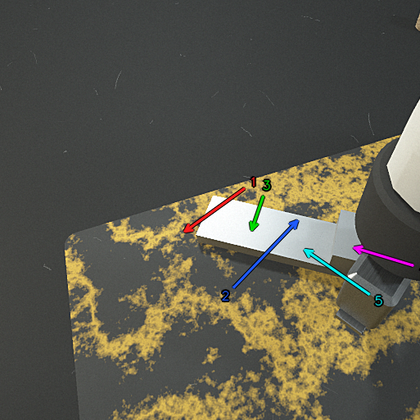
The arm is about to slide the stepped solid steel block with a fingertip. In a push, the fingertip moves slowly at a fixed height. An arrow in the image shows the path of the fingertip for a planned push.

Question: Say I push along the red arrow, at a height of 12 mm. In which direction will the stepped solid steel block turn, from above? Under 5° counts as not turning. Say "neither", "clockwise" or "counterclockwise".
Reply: counterclockwise

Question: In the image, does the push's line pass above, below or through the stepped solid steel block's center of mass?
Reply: Above it

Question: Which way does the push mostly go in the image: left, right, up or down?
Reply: left

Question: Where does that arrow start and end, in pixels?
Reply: From (244, 188) to (185, 231)
